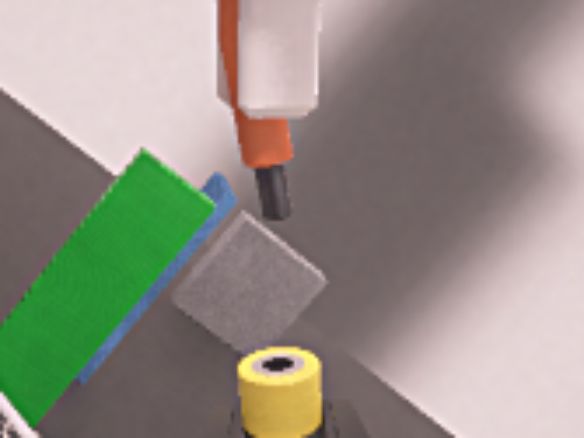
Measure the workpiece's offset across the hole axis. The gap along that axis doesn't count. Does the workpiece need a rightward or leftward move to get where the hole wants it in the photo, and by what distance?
Leftward, 2.0 mm
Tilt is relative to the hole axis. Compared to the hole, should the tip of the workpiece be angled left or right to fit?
Left.
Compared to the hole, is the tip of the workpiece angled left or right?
Right.
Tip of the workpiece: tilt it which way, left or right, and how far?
6° to the left
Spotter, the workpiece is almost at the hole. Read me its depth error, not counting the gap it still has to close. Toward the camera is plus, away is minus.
-5.0 mm
